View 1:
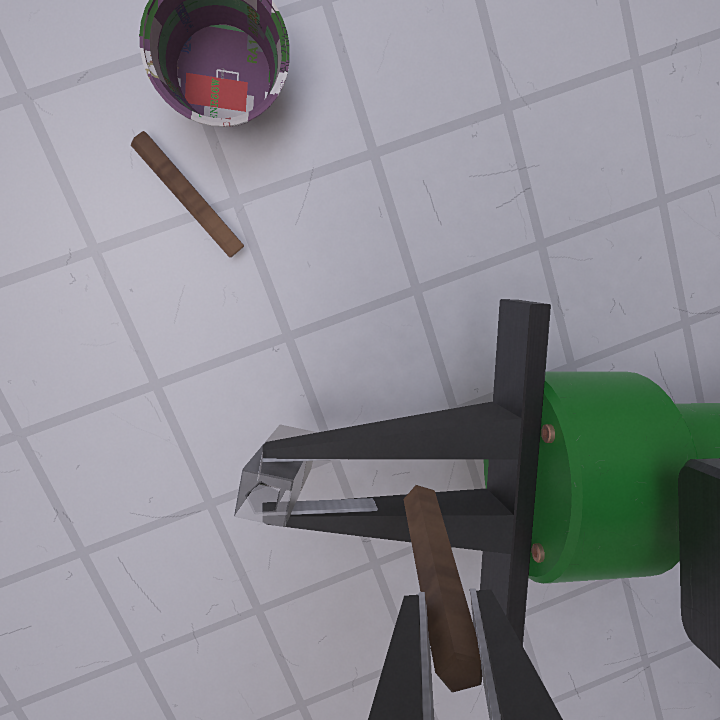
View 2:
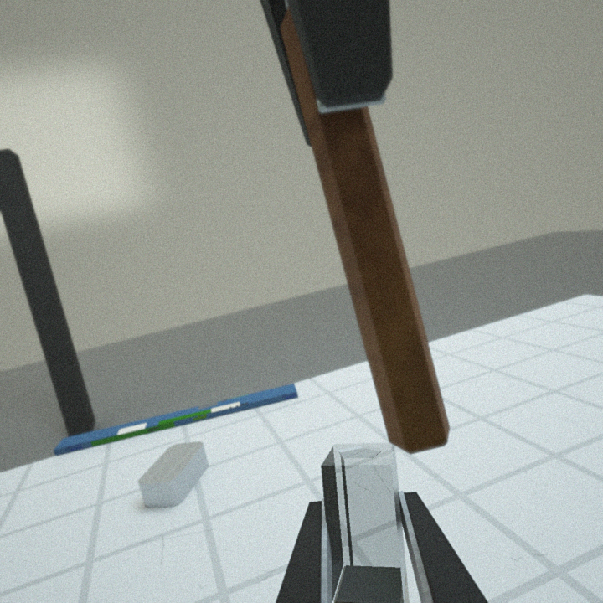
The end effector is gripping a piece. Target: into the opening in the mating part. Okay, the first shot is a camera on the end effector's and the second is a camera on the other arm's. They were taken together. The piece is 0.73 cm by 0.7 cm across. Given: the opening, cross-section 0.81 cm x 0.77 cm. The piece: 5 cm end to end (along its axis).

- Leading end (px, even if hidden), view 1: (420, 497)
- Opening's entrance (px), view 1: (263, 499)
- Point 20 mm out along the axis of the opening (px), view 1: (243, 531)
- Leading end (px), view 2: (422, 442)
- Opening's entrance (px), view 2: (359, 452)
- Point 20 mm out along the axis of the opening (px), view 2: (350, 349)
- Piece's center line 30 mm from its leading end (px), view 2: (356, 188)
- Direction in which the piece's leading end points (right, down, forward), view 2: [0.26, 0.97, 0.04]
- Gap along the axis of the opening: 11.8 mm
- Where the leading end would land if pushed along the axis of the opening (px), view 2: (432, 545)
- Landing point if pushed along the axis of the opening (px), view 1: (417, 481)

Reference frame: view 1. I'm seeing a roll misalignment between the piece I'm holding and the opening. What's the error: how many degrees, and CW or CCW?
10.4° CCW

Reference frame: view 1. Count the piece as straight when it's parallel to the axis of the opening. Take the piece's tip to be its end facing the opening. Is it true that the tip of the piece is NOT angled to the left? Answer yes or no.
no

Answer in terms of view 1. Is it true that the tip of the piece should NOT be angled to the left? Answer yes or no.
yes

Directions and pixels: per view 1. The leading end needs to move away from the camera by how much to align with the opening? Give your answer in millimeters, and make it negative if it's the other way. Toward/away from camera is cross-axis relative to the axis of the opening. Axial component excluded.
+14.9

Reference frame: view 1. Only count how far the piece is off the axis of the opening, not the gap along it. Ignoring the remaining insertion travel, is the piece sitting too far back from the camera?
No.

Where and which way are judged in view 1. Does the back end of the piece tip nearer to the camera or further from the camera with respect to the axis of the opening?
Further

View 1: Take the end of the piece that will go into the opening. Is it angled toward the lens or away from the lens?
Toward the lens

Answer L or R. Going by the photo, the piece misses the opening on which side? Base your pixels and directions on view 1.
R

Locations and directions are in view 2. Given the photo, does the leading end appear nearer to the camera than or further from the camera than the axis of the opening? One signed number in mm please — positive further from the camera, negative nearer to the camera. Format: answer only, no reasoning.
-38.2

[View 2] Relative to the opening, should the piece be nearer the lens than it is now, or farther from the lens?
Farther
